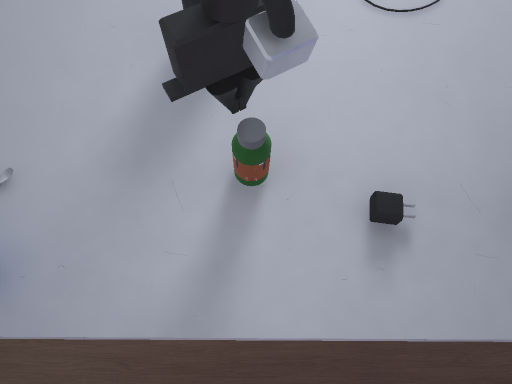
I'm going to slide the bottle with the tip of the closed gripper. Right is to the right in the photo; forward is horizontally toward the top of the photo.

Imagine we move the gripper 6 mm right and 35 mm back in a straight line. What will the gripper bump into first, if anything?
The bottle
